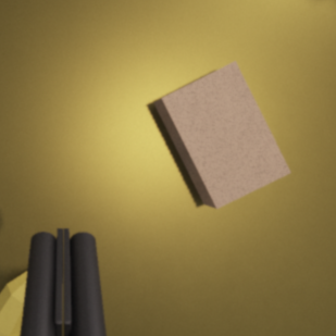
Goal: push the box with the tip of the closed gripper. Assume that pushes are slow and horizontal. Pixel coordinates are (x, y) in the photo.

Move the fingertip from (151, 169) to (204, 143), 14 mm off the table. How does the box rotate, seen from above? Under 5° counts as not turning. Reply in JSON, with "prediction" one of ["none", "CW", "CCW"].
{"prediction": "none"}
